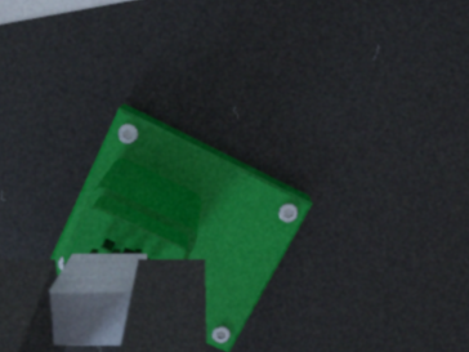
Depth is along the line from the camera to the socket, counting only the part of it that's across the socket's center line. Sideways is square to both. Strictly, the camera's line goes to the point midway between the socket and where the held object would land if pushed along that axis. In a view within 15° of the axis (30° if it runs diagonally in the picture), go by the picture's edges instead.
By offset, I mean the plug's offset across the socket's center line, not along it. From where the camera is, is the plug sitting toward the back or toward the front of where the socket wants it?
front
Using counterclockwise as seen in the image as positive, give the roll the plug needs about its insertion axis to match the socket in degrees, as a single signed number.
-26.8
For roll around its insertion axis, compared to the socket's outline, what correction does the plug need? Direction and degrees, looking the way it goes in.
Clockwise 26.8°
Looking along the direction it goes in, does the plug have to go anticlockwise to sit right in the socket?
No
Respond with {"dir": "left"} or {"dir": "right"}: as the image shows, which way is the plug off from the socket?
{"dir": "left"}
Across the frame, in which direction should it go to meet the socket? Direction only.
right
